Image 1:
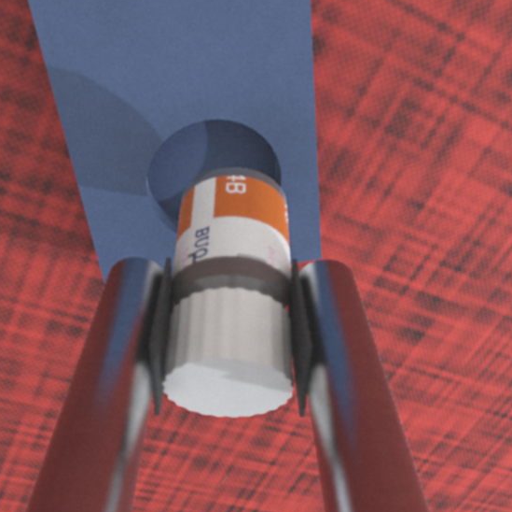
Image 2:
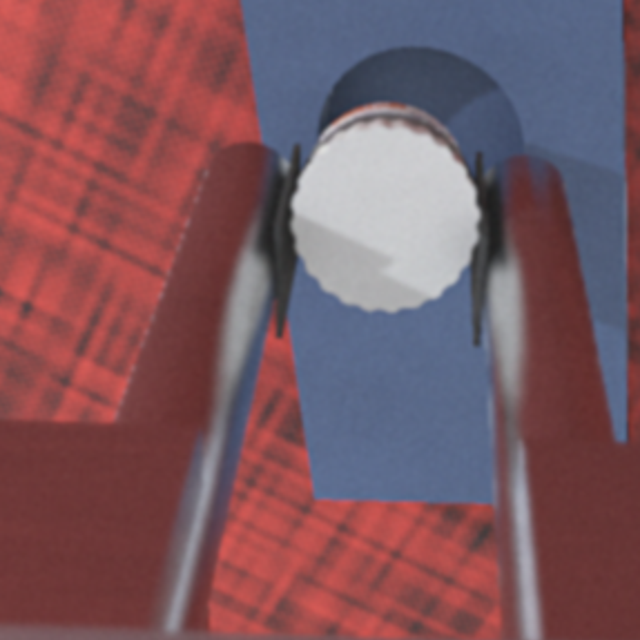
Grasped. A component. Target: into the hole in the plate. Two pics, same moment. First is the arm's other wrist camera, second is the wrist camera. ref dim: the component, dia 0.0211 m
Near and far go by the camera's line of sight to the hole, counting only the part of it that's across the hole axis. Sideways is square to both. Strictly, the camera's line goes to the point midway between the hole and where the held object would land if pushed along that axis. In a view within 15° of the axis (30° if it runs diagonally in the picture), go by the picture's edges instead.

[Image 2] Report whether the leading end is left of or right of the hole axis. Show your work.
Leading end at [387, 179], hole at [420, 146]
Gap along the axis ≈ 9.6 mm
Pushed straight in, it lands at [399, 151]
Its miss has a component of 17.5 px left
Scale that way ≈ 7.01 px/mm
Offset = 17.5 / 7.01 = 2.5 mm
Final answer: left
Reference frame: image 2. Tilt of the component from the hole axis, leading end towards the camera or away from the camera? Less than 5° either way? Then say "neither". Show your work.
If it were straight, the component would be seen about 27° from end-on
It's seen about 6° from end-on
Its back end leans 27 - 6 = 21° towards the camera, so its leading end points away from the camera
Final answer: away
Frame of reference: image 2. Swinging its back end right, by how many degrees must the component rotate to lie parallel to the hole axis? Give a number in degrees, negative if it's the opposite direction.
-2
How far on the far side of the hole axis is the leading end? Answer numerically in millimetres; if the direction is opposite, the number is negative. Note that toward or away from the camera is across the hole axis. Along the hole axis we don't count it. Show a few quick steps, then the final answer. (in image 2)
Image 2: leading end at [387, 179], hole at [420, 146]
Image 1: leading end at [234, 198], hole at [214, 184]
Let g be the gap along the axis, d the offset away from image 2's camera, and s the offset to the right in image 2
s ≈ -2.5 mm
In image 2 it looks 5.8 mm out along the axis: 0.42 g + 0.91 d + 0.01 s = 5.8
In image 1 it looks 3.7 mm out along the axis: 0.44 g - 0.78 d - 0.44 s = 3.7
Solving: g = 9.5 mm, d = 2.0 mm
Final answer: +2.0
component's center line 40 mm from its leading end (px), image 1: [228, 383]
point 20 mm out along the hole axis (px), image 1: [225, 229]
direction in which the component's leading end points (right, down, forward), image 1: [0.03, -0.72, 0.69]
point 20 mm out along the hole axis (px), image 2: [397, 207]
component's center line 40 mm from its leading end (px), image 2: [385, 218]
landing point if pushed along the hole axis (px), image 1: [228, 178]
